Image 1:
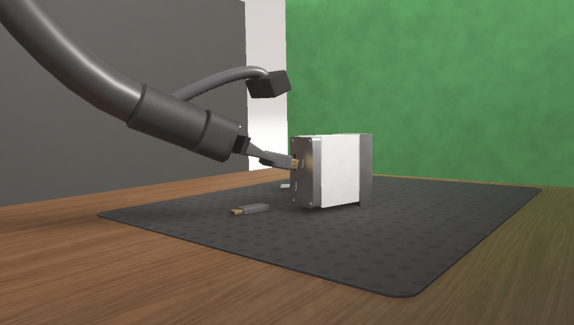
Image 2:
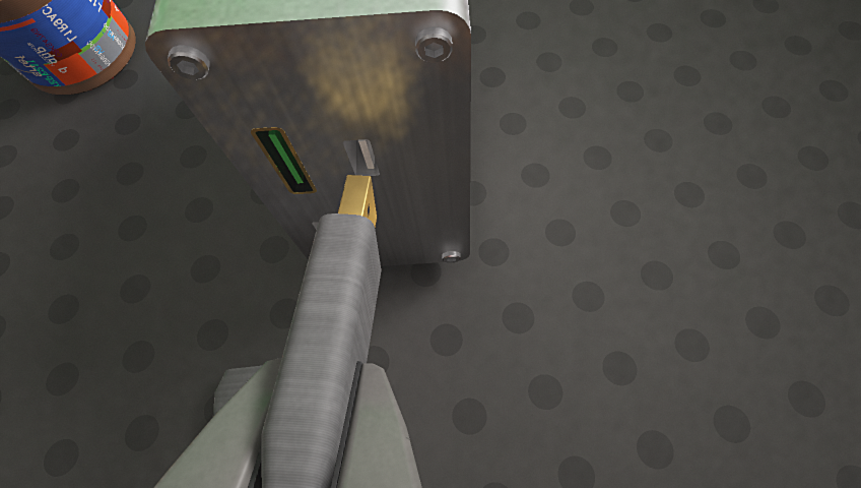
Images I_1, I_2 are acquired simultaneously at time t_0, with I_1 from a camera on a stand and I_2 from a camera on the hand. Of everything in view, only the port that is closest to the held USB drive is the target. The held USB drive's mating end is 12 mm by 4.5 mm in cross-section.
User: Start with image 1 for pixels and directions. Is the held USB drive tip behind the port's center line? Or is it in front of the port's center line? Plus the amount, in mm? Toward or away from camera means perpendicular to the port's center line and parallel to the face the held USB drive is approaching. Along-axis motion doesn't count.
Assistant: 0 mm

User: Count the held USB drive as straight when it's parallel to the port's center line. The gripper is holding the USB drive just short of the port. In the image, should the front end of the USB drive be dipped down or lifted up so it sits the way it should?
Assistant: up

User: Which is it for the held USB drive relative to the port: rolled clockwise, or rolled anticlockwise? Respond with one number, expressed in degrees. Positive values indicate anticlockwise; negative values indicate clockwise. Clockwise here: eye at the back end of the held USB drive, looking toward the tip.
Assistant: -3

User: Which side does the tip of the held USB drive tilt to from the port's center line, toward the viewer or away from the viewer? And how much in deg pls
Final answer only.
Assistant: Toward, 4°

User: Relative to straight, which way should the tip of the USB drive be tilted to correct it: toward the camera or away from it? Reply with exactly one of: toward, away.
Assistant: away
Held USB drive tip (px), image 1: (297, 164)
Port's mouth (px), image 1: (301, 163)
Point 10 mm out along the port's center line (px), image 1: (295, 163)
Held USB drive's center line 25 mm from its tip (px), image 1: (280, 161)
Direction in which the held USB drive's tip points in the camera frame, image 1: [0.84, 0.17, 0.52]
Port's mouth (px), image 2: (362, 159)
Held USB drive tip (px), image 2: (362, 196)
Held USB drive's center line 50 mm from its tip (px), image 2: (305, 469)
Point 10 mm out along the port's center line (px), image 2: (361, 203)
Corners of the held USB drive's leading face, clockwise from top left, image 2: (346, 173), (371, 175), (377, 217), (355, 216)
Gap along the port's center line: 8 mm
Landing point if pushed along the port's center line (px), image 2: (363, 162)
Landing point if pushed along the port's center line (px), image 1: (301, 163)
